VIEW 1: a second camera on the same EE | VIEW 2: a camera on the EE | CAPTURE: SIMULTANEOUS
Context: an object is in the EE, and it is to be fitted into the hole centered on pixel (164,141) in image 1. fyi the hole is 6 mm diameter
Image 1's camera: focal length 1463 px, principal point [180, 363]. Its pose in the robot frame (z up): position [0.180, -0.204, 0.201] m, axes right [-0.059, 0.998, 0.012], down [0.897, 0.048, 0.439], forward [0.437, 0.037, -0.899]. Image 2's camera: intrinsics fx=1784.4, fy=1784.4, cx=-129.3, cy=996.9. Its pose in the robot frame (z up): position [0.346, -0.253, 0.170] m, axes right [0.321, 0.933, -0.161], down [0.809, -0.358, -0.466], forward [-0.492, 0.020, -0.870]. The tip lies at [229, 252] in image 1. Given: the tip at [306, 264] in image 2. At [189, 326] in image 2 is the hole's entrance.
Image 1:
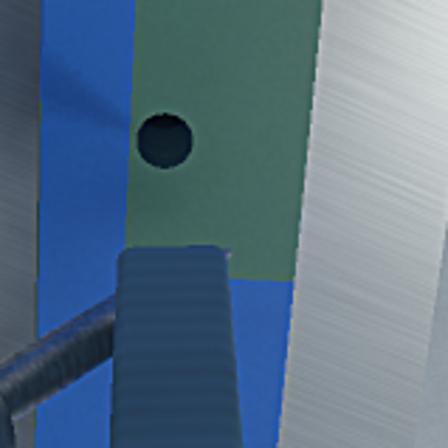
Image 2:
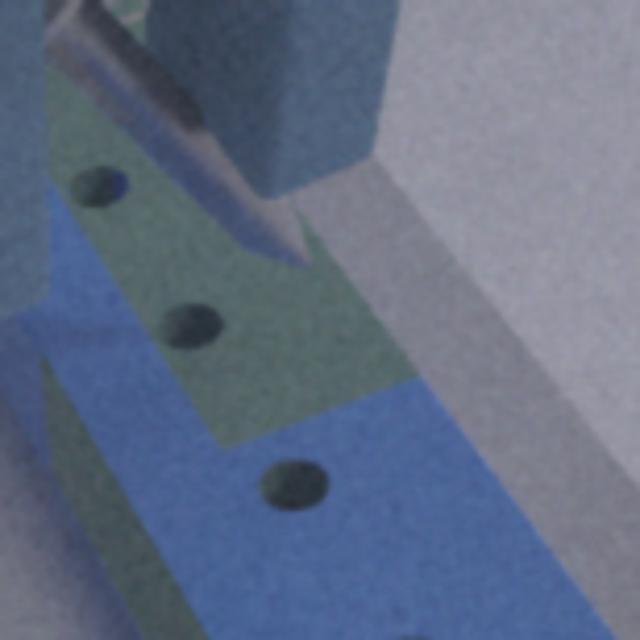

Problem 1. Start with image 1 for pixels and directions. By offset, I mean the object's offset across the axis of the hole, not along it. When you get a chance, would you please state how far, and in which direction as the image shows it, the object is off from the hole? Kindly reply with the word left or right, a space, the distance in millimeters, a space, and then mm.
right 5.9 mm

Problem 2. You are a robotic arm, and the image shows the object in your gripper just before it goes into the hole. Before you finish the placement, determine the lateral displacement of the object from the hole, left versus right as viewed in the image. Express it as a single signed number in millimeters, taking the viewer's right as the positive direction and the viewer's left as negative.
+5.9 mm

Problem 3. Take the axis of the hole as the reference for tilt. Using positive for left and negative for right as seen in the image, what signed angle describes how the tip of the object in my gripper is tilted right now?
-34.0°

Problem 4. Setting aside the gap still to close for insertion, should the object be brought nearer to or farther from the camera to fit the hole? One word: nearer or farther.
nearer

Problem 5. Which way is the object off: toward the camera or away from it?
Away from the camera, 9.0 mm.
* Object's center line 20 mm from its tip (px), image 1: [114, 324]
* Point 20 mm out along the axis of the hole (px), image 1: [165, 206]
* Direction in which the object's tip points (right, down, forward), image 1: [0.55, -0.38, 0.74]
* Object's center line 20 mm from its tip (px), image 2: [186, 143]
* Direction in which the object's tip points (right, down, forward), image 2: [0.64, 0.14, 0.76]
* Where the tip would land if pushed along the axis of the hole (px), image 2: [301, 356]
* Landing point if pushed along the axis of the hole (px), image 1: [225, 218]

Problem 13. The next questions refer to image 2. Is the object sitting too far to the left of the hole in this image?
No

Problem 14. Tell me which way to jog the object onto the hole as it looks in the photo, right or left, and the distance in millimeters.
Left, 9.8 millimeters
